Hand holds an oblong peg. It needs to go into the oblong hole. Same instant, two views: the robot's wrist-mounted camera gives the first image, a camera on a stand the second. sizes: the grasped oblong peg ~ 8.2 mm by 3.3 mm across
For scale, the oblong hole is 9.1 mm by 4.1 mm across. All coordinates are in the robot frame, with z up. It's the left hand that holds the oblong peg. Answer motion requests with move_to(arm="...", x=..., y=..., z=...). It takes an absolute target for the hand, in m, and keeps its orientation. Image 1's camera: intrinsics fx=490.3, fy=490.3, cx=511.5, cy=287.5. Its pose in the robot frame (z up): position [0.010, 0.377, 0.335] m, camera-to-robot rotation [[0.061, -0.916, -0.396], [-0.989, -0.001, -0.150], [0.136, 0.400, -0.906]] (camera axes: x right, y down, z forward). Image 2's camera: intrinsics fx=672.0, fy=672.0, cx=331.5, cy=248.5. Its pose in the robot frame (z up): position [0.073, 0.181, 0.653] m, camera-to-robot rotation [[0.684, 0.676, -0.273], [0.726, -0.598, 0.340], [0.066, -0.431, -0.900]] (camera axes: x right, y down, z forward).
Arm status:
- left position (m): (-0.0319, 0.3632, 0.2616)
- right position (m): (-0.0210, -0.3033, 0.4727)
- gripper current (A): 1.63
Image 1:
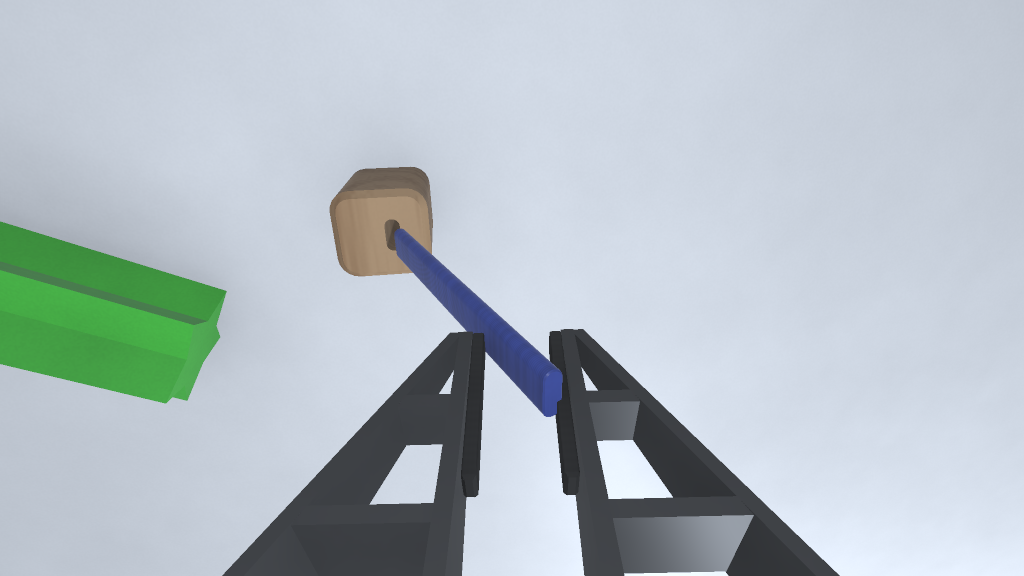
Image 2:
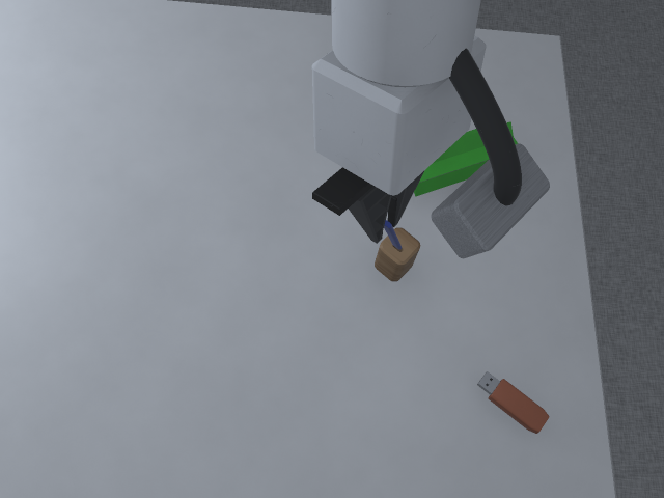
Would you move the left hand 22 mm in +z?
move_to(arm="left", x=-0.0319, y=0.3632, z=0.2836)

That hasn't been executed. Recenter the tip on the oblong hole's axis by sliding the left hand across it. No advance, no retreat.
move_to(arm="left", x=-0.0321, y=0.3659, z=0.2616)
